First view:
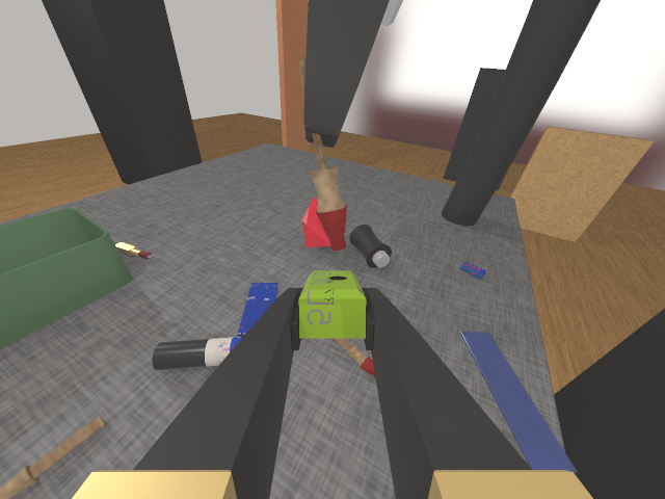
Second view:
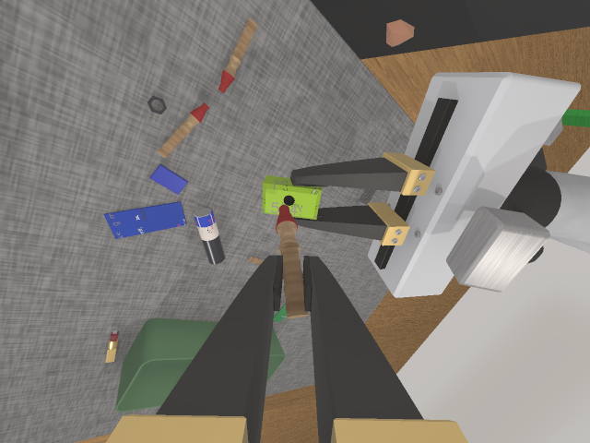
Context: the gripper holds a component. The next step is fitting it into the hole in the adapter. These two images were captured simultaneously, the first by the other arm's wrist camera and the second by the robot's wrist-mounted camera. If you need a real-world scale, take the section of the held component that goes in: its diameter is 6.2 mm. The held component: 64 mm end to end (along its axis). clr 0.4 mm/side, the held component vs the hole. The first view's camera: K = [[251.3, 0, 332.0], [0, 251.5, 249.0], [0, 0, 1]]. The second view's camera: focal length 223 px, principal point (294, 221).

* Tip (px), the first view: (338, 248)
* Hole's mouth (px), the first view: (337, 278)
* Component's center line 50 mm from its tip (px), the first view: (312, 112)
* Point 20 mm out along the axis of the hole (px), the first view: (338, 228)
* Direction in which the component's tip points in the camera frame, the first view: [0.19, 0.93, 0.32]
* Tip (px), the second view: (284, 208)
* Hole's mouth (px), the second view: (289, 200)
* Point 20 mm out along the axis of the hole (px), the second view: (285, 216)
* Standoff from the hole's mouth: 12.0 mm
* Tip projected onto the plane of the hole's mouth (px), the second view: (286, 199)
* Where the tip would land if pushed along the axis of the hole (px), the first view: (338, 277)
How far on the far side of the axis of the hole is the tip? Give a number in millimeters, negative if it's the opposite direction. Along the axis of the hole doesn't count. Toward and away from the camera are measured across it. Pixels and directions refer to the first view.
1.9
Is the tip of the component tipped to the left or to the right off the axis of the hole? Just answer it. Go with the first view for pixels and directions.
Right
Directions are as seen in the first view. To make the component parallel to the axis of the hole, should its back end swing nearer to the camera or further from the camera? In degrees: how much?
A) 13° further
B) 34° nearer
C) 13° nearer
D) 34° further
A
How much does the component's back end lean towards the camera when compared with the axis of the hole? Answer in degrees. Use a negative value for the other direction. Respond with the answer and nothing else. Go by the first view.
13
